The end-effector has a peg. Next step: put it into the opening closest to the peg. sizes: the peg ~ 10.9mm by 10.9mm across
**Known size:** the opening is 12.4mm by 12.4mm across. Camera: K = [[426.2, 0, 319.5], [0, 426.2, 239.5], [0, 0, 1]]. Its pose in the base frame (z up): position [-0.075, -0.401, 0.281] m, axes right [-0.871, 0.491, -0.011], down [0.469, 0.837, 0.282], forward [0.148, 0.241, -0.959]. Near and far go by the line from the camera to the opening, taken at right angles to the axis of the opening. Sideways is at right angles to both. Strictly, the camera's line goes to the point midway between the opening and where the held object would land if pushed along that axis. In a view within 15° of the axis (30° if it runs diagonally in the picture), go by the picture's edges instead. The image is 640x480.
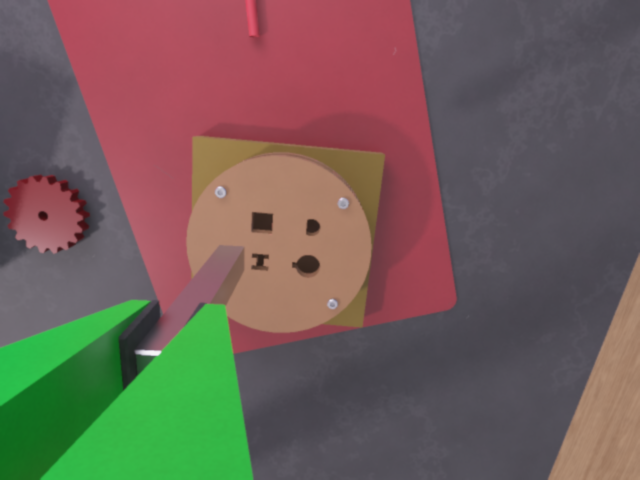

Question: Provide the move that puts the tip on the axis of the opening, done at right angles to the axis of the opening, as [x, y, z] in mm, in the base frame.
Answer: [-2.2, 3.1, 0.0]
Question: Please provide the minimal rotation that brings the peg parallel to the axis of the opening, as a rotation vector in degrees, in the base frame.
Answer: [0, 0, 0]
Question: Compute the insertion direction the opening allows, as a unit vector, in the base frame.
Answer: [0.00, 0.00, -1.00]
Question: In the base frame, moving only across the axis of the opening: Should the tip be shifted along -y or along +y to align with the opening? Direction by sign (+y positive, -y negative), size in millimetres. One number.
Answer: 3.1
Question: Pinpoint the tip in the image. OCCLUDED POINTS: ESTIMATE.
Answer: (232, 257)
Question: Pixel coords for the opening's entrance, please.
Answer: (262, 223)
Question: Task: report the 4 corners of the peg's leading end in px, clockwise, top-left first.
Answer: (221, 246), (243, 247), (243, 268), (221, 267)
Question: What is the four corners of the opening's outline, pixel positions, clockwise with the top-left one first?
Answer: (252, 211), (273, 213), (272, 234), (251, 232)
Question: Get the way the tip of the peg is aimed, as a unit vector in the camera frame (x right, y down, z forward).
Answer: [0.01, -0.28, 0.96]
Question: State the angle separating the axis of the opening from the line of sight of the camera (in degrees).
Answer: 16
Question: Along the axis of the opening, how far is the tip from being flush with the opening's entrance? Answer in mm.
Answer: 67.0 mm
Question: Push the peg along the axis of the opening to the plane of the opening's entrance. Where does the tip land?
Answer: (256, 220)
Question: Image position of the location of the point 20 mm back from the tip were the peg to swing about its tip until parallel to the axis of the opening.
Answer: (221, 273)
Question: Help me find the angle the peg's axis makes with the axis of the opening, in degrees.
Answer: 0
